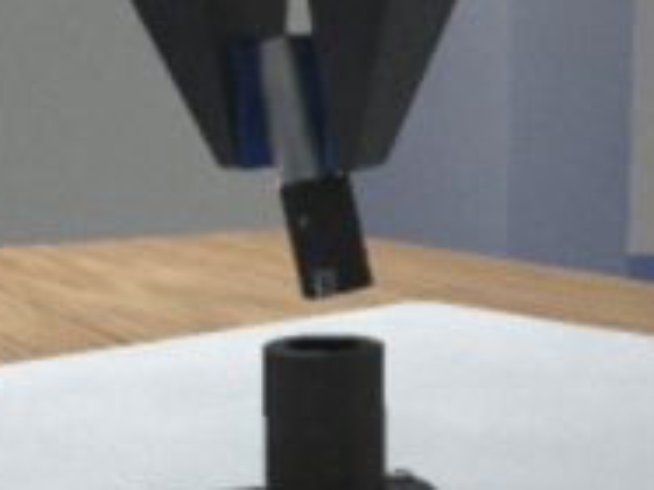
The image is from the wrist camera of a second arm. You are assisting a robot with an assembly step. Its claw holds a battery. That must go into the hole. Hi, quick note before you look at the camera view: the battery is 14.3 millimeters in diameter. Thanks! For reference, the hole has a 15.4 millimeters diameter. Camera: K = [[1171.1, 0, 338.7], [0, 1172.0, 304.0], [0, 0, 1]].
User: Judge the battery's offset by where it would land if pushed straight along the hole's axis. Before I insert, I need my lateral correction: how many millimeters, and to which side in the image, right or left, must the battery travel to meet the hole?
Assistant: 3 mm, left
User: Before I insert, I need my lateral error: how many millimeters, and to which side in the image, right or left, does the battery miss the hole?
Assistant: 3 mm, right
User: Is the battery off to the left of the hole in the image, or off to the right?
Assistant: It's off to the right.
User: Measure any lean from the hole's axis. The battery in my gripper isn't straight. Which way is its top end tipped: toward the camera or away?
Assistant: Away from the camera.
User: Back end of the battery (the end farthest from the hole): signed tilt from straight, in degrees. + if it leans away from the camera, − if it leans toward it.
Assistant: 6.1°
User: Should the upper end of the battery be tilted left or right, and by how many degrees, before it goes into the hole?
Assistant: Right, 11.4 degrees
